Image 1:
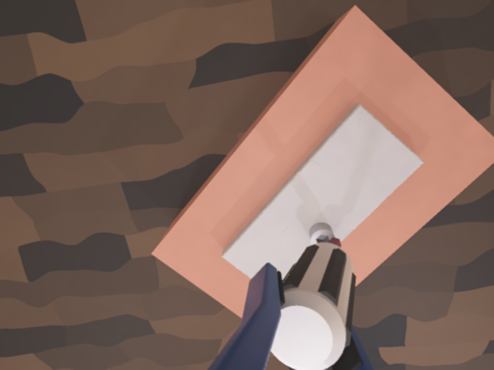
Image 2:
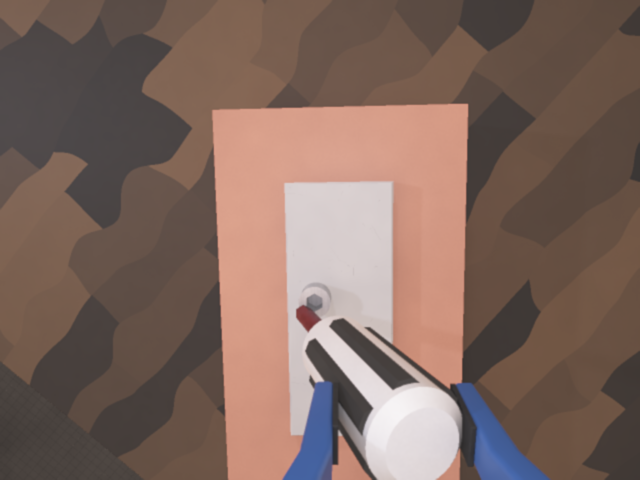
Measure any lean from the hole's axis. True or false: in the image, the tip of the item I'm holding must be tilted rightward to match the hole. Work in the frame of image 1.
False

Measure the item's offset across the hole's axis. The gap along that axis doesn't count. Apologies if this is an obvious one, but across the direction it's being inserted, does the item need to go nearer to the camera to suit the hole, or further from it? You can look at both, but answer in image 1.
nearer

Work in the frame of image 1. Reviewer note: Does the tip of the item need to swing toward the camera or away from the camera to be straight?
The tip needs to swing 17.1° toward the camera.

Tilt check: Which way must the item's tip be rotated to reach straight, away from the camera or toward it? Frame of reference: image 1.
The tip must be rotated 17.1° toward the camera.

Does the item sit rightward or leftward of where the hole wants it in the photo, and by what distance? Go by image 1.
Rightward, 5.7 mm
